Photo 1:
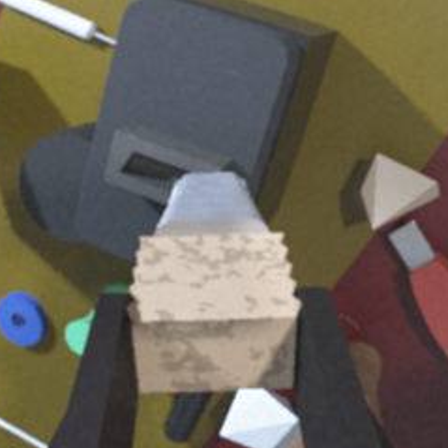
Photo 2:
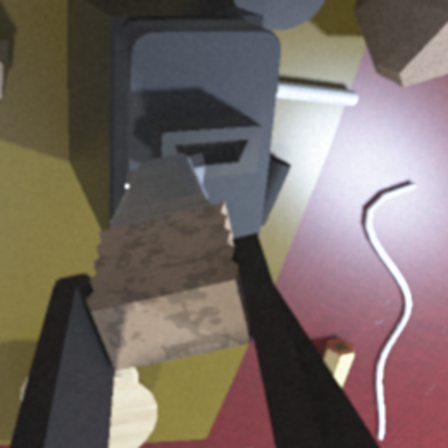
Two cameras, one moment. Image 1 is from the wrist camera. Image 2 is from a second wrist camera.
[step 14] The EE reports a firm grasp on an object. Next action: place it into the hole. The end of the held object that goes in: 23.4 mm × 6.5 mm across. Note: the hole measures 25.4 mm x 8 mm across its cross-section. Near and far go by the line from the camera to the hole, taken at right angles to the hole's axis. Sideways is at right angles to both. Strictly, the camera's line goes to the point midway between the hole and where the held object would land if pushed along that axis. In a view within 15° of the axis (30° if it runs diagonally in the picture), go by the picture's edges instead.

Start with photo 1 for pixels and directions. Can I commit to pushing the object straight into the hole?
No. Swing the object's rear end 17 degrees to the left and 6 degrees toward the top of the picture, pivoting on its tip. Twist it 17 degrees clockwise, as seen from its rear end. Shift the object 16.5 mm to the left and 2.1 mm toward the top of the picture. Then push it straight in.
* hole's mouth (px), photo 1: [160, 174]
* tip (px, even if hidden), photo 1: [210, 189]
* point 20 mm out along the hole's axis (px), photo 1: [133, 193]
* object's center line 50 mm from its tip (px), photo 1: [213, 280]
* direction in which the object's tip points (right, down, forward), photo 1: [-0.01, -0.44, 0.90]
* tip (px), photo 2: [167, 171]
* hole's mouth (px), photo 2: [212, 153]
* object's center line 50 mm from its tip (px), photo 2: [170, 257]
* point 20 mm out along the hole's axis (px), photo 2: [238, 179]
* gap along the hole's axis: 4.5 mm
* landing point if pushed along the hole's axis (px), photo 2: [162, 165]
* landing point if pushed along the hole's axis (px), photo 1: [215, 185]
